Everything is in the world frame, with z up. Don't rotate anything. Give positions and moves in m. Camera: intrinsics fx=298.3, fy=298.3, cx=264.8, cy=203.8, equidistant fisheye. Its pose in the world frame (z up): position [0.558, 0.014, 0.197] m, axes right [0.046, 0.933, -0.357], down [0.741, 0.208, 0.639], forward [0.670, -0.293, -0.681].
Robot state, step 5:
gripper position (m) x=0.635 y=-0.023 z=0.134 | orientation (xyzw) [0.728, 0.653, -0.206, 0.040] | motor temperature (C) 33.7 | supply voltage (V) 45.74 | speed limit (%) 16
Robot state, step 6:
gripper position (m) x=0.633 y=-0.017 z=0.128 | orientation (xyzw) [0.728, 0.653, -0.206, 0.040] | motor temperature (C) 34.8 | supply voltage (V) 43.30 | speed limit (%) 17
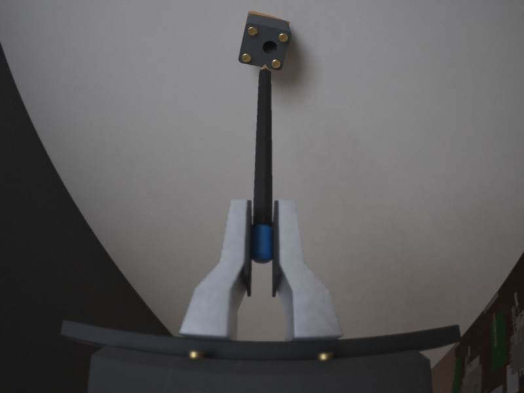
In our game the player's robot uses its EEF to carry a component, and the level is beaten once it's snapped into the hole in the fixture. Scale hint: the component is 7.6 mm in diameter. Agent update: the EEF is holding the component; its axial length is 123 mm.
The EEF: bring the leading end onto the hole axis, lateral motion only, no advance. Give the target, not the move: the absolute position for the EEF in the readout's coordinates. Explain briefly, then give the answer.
Now at x=0.633 y=-0.017 z=0.128
Move by x=0.001 y=0.003 z=-0.001
x: 0.633 + 0.001 = 0.634
y: -0.017 + 0.003 = -0.014
z: 0.128 - 0.001 = 0.127
So: x=0.634 y=-0.014 z=0.127

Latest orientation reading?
[0.728, 0.653, -0.206, 0.040]

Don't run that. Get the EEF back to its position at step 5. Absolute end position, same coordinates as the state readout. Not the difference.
x=0.635 y=-0.023 z=0.134
